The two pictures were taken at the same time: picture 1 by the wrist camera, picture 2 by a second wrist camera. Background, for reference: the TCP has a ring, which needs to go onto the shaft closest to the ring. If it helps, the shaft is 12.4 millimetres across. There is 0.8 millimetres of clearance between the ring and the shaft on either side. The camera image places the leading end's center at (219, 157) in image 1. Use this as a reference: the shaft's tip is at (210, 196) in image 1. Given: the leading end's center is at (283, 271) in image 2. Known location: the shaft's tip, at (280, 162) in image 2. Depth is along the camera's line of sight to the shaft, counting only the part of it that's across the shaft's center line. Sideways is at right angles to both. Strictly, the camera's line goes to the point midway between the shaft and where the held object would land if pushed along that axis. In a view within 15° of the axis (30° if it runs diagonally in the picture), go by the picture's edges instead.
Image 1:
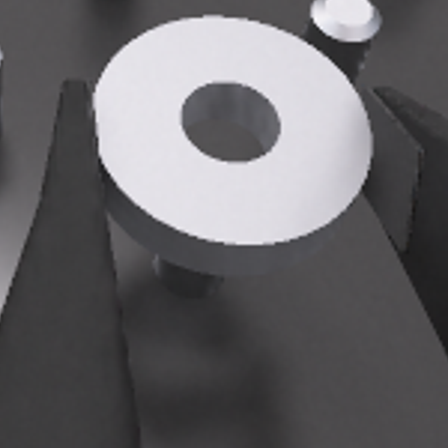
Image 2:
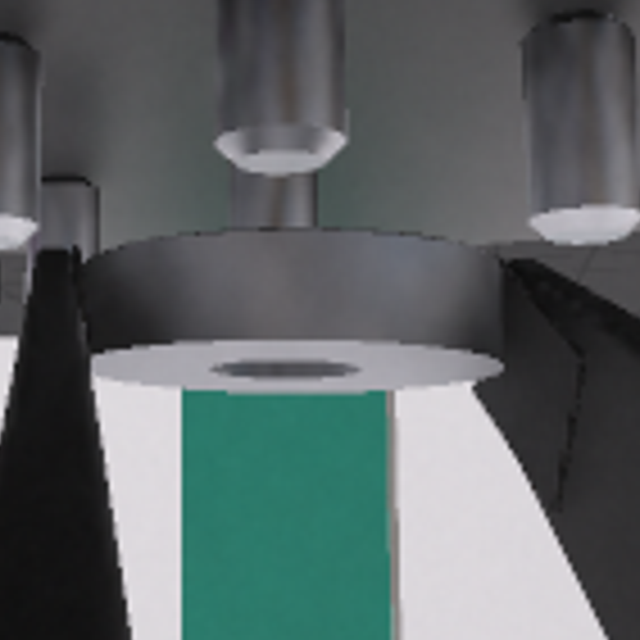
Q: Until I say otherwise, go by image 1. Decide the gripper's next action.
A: It's lined up and straight, so slide it straight on.
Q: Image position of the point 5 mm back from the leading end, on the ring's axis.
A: (225, 138)
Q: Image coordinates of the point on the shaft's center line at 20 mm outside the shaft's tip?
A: (232, 122)
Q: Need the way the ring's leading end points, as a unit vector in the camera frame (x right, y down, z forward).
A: [-0.01, 0.60, 0.80]
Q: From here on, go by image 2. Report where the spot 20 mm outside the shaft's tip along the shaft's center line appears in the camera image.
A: (282, 369)
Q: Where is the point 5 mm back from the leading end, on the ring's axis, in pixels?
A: (284, 323)
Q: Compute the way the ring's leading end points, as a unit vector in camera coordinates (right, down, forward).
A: [0.03, -0.98, 0.19]
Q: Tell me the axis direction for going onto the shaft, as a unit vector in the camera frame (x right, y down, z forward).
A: [0.03, -0.98, 0.19]
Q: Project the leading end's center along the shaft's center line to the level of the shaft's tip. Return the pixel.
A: (282, 163)
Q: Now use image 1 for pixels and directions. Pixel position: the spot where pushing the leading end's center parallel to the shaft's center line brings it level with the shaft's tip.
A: (208, 194)
